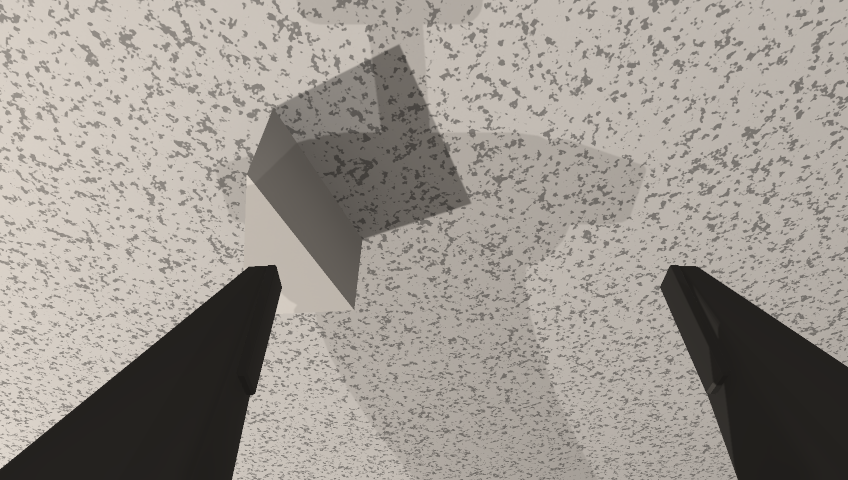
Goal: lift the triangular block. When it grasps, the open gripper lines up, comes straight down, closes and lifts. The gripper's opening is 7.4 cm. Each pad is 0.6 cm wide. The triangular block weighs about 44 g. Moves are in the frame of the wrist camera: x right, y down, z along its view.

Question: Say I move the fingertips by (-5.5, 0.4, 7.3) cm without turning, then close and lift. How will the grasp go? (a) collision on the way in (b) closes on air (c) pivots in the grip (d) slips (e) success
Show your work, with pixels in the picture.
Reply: Open fingertips: (172, 273) and (397, 273)
Their height above the table: 4.1 cm
Way in: clear.
Between the pads: nothing. They close 0.3 cm short of it.
Answer: b

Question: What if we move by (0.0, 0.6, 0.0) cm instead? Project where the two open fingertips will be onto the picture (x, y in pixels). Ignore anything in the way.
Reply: (279, 307) and (664, 307)

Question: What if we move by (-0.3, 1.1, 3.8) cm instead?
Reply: (306, 307) and (585, 306)

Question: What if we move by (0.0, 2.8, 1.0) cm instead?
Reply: (292, 406) and (643, 406)
